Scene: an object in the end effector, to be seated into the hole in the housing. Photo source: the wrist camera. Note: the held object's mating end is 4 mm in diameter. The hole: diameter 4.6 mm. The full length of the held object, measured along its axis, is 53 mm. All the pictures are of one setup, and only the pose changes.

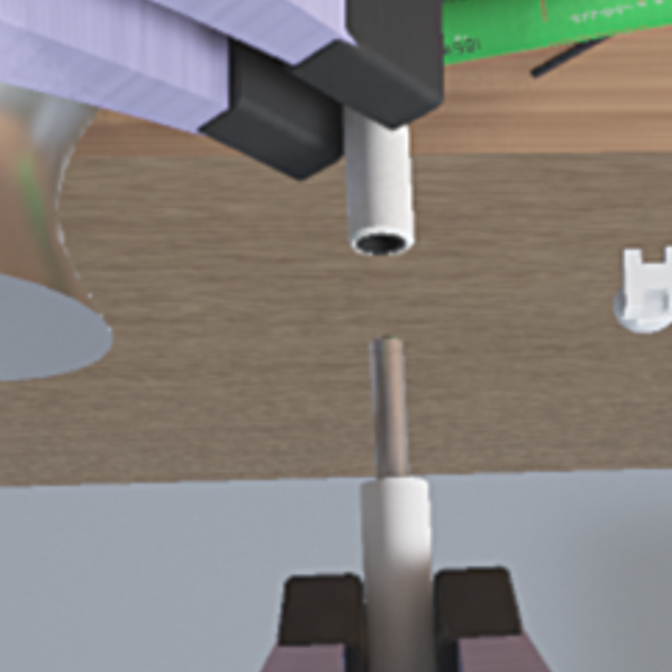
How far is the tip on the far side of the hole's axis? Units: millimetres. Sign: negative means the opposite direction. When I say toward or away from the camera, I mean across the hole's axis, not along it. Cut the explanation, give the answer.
0.0

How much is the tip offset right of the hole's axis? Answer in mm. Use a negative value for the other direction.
0.0

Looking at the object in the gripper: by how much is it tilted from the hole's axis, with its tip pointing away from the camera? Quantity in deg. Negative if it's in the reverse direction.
0

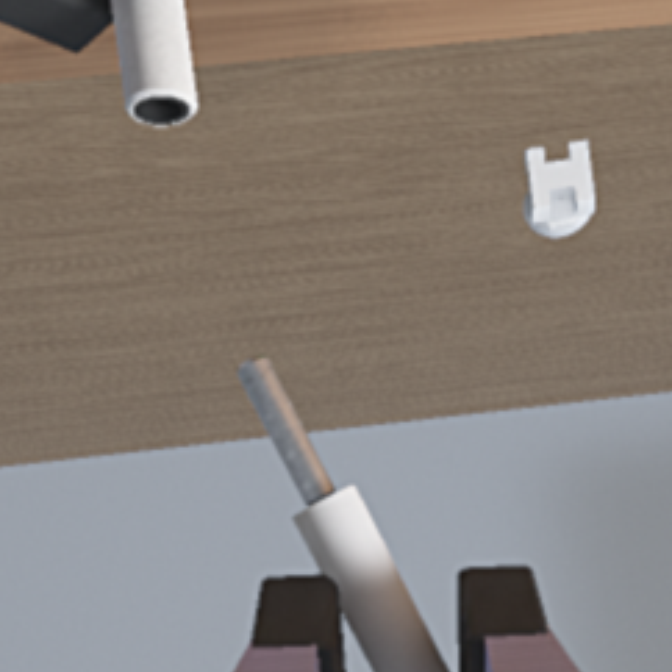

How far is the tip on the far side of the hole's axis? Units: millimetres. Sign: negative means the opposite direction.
2.8

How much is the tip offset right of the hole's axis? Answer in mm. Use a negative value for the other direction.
6.0

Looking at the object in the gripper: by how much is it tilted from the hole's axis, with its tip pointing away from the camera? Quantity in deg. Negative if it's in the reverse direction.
-5

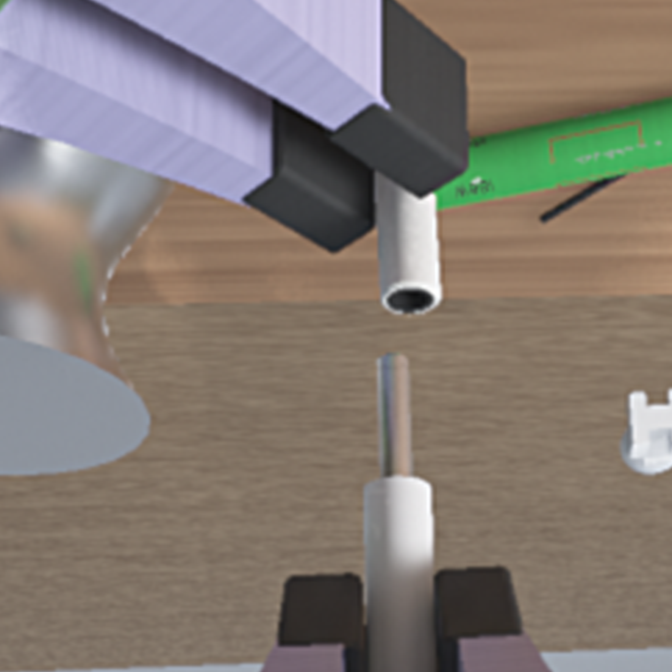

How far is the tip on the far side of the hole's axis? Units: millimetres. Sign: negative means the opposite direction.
-1.7

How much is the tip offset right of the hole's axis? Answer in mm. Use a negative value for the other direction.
-2.7

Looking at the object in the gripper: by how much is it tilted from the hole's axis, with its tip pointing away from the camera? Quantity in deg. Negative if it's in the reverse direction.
1

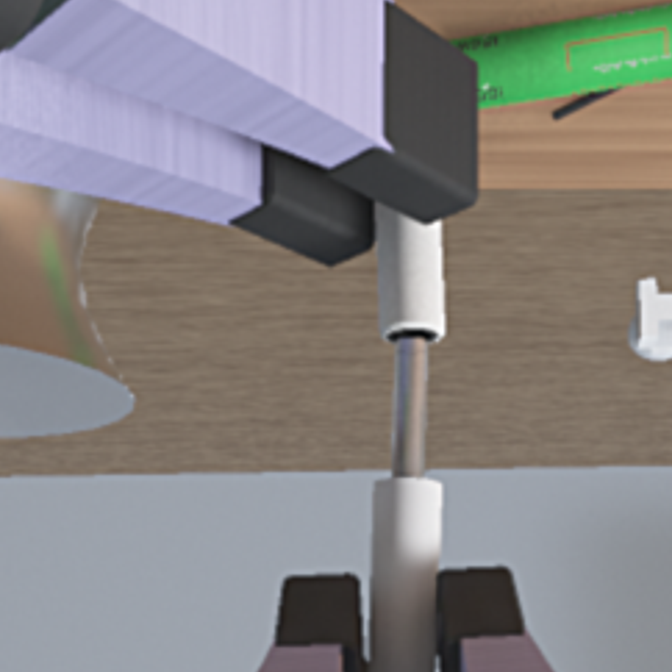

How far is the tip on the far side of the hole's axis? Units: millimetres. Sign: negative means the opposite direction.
0.2

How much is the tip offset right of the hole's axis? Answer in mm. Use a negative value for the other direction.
-0.1

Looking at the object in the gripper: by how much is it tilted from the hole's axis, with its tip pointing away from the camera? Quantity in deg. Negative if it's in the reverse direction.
0

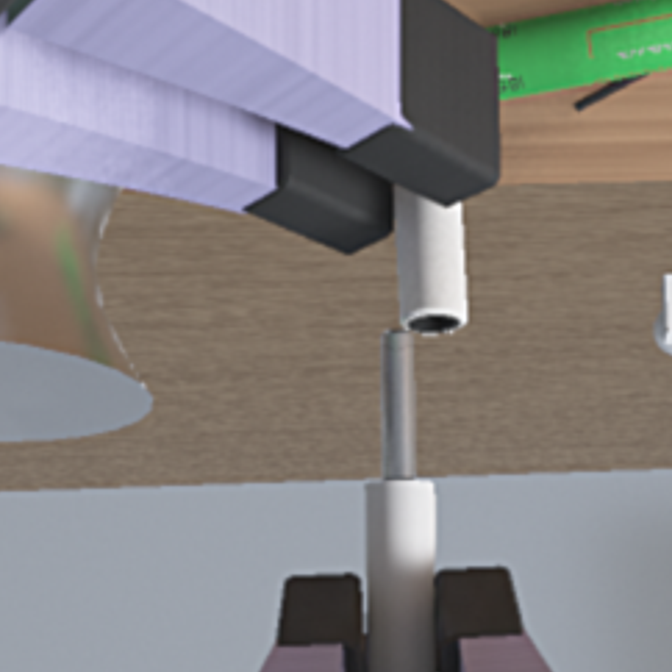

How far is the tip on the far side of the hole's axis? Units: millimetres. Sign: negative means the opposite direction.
1.3

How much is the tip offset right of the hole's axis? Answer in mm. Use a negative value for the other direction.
-4.4

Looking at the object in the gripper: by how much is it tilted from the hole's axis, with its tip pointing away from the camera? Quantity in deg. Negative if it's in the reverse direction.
-6

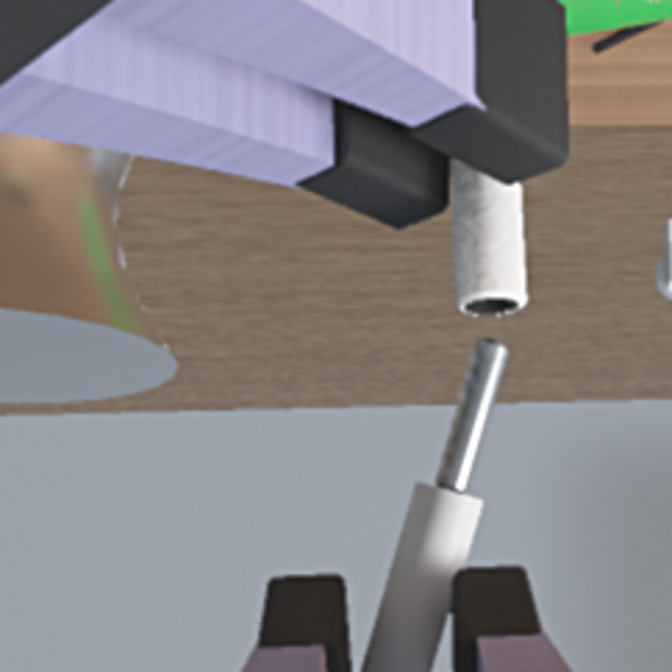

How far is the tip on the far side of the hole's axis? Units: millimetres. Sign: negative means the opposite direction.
2.7

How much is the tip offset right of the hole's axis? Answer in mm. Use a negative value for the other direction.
0.0

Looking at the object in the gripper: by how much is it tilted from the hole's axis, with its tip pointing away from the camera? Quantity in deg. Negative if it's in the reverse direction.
-6

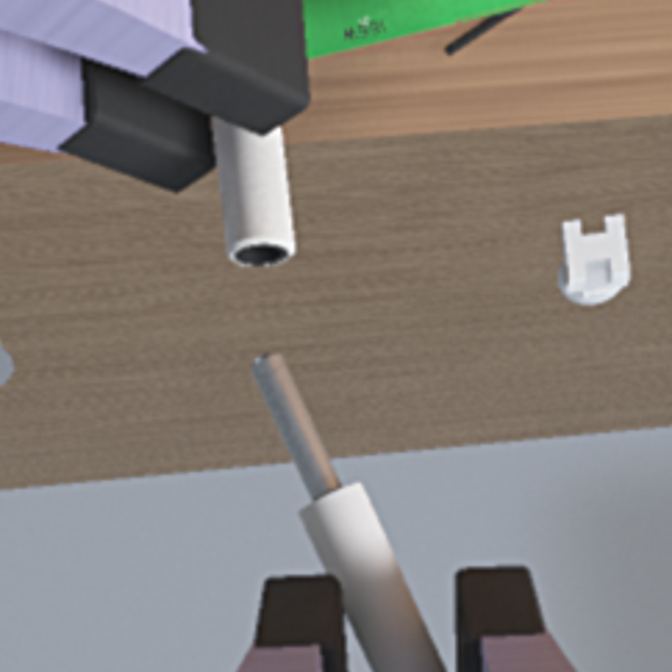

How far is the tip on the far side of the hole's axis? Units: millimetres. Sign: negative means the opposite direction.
0.4

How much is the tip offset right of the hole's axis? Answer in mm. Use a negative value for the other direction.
-1.1

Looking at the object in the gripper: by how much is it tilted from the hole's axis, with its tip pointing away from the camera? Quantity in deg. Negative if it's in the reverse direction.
-4
